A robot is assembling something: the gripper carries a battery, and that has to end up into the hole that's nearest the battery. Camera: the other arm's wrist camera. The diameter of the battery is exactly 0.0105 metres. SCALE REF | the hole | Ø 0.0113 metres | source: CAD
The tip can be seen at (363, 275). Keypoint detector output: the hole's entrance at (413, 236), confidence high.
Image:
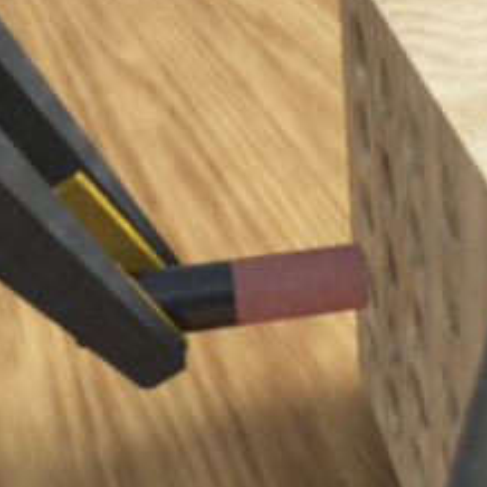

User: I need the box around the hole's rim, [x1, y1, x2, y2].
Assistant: [403, 201, 423, 272]

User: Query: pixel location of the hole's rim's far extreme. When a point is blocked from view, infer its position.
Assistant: (405, 238)

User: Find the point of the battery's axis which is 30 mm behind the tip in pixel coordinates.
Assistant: (169, 301)

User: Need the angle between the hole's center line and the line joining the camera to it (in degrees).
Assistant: 78 degrees

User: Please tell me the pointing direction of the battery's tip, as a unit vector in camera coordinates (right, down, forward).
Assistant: [0.98, -0.11, 0.18]

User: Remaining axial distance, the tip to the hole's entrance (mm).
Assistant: 8.5 mm

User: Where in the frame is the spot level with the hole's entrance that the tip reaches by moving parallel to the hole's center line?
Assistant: (415, 265)

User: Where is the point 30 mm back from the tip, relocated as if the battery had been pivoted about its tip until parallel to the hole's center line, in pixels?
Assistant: (169, 311)

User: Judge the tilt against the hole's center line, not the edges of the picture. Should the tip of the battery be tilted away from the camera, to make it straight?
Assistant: Yes

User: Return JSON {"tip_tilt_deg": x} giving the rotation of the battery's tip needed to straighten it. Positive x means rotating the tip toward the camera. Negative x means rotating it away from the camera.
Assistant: {"tip_tilt_deg": -5}

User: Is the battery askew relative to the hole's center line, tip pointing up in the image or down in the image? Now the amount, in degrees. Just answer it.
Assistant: Down, 3 degrees

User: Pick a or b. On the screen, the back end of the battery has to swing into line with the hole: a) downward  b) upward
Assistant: a
